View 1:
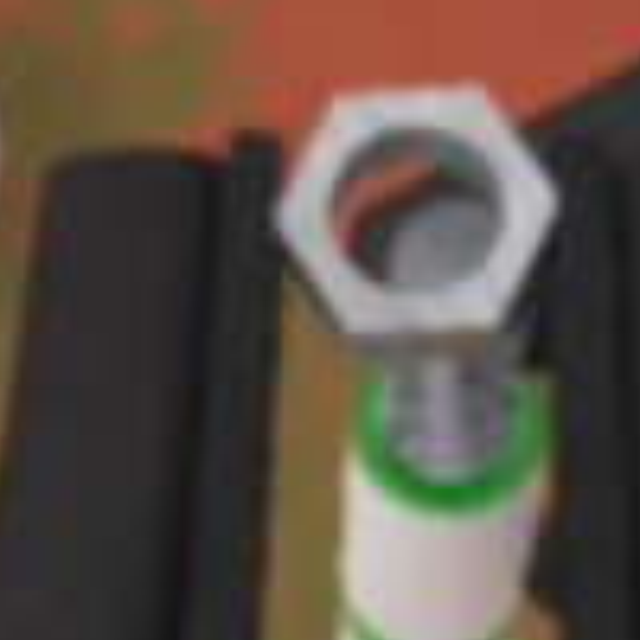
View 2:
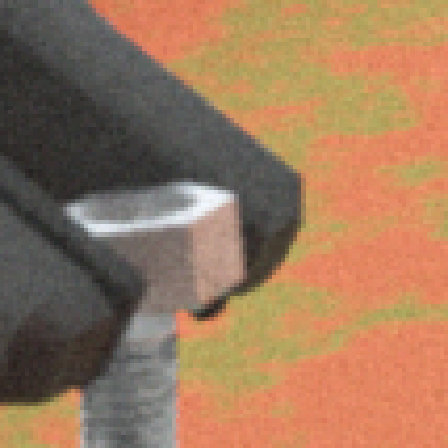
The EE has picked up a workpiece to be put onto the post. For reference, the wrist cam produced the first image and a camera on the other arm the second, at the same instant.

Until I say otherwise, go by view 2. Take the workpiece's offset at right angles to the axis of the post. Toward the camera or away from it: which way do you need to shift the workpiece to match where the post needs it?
Toward
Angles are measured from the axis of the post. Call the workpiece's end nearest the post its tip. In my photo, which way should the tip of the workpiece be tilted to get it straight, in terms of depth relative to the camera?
Away from the camera
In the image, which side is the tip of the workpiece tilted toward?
Right
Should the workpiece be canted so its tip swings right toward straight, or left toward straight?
Left
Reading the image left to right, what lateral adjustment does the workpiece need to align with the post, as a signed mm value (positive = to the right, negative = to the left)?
-1.3 mm
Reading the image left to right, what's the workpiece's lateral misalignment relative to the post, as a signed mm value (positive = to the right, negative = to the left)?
+1.3 mm
